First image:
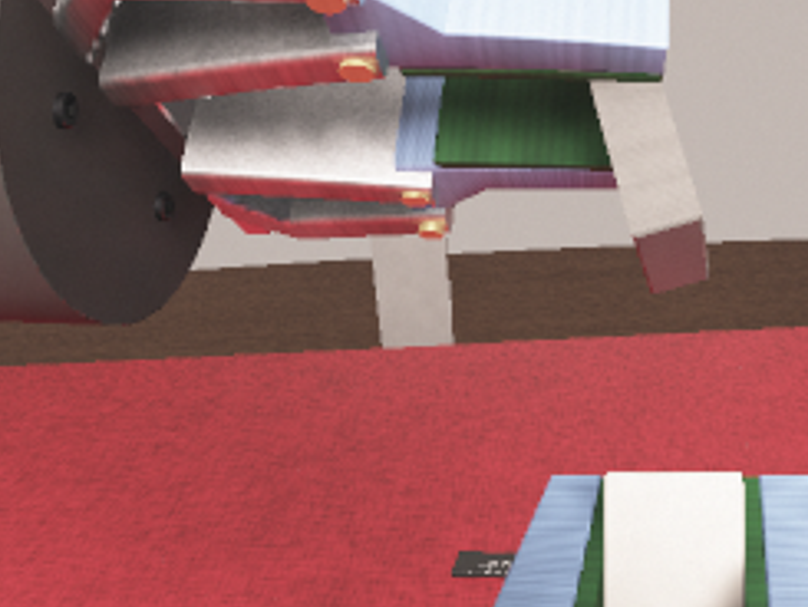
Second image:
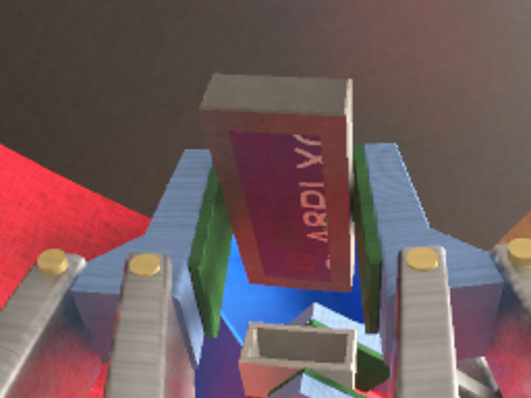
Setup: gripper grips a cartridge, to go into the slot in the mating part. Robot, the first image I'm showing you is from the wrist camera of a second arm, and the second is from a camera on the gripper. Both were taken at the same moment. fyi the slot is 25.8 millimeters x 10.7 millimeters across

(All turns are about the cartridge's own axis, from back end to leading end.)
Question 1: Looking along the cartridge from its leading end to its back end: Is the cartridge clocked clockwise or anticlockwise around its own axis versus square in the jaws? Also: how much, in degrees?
8° anticlockwise

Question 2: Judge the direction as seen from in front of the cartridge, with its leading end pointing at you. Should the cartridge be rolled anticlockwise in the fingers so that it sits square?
No

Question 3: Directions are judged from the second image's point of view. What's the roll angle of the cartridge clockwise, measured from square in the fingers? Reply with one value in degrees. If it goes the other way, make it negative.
8
